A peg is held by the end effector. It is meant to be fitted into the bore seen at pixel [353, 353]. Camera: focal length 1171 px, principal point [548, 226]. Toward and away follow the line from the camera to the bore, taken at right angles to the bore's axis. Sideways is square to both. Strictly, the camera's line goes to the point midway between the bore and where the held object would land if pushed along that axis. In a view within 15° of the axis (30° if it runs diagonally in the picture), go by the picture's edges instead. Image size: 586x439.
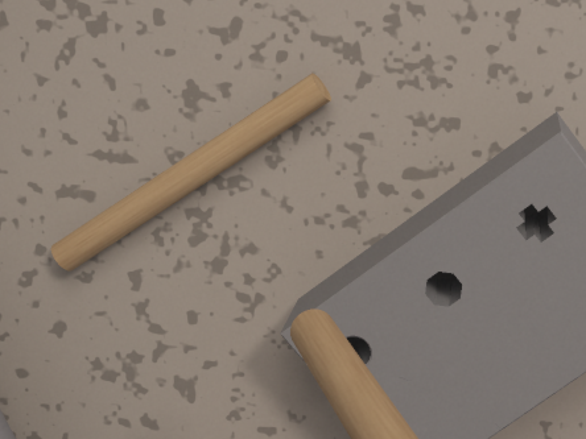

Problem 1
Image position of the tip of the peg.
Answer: [312, 330]
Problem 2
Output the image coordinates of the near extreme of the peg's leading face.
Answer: [319, 309]
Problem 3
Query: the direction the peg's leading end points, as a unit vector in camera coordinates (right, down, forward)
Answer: [-0.40, -0.26, 0.88]
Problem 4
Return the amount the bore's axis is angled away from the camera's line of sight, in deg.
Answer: 23
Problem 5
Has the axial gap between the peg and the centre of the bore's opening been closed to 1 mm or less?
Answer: No
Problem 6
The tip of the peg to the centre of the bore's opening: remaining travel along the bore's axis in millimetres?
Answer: 58.0 mm
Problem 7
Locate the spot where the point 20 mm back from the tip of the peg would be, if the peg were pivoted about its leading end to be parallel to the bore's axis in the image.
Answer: [289, 380]
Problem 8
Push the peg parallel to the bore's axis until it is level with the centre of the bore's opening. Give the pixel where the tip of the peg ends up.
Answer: [358, 229]
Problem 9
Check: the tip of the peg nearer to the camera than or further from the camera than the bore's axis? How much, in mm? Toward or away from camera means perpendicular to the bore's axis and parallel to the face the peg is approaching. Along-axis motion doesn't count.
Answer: 26.2 mm nearer
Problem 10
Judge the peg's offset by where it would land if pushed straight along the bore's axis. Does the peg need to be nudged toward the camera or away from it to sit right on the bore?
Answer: Away from it
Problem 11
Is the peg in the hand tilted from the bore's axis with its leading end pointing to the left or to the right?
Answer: Left
